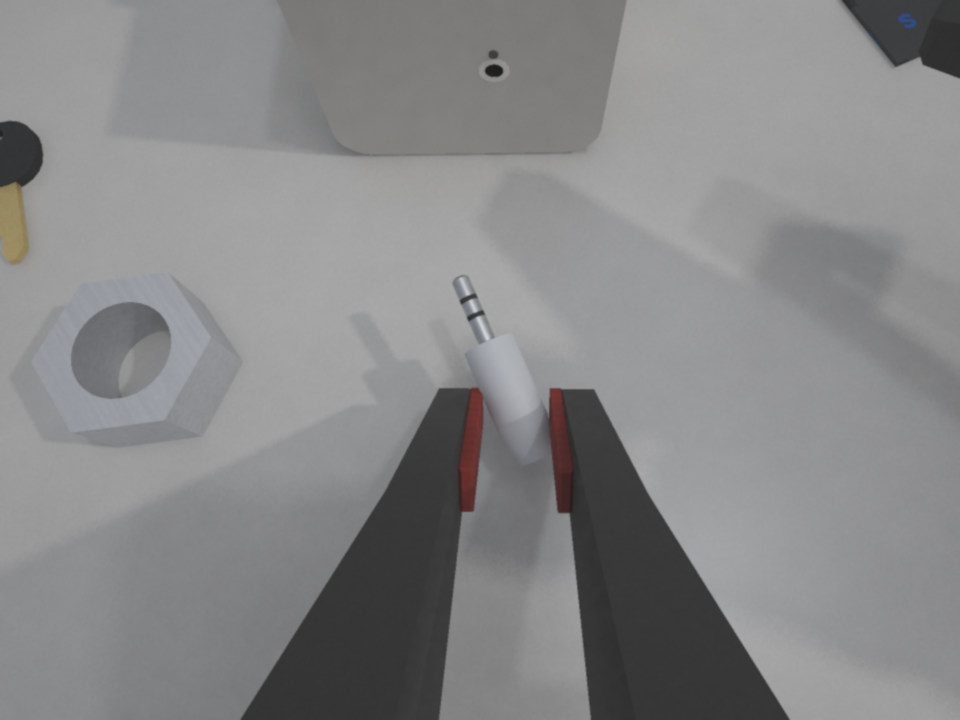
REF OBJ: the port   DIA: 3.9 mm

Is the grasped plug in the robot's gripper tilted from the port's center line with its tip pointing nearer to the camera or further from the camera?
nearer

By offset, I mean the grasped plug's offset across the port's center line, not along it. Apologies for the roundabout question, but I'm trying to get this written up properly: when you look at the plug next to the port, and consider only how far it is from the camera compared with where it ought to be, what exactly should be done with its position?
Move it closer to the camera

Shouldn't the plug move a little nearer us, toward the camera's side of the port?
Yes

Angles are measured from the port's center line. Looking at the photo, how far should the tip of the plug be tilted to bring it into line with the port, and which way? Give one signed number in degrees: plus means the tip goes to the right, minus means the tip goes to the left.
25°

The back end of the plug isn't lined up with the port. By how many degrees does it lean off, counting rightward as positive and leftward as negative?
+25°

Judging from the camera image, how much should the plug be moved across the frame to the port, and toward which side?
5.9 mm toward the right

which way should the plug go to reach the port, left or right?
right

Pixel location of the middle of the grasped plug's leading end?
(459, 277)

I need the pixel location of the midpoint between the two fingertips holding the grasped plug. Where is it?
(516, 405)

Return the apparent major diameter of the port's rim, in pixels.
19 px

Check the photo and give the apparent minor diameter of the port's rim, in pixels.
14 px

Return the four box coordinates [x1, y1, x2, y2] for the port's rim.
[484, 64, 503, 77]

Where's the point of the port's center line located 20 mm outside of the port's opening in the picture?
(492, 155)

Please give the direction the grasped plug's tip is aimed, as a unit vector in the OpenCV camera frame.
[-0.40, -0.91, 0.11]

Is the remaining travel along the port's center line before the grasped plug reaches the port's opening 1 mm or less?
no

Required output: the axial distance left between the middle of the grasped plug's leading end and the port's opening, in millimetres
44.3 mm

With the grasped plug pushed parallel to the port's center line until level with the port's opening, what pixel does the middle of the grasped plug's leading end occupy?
(465, 84)

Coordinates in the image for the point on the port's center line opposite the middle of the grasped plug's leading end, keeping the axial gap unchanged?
(490, 268)

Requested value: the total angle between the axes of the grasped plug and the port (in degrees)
26°
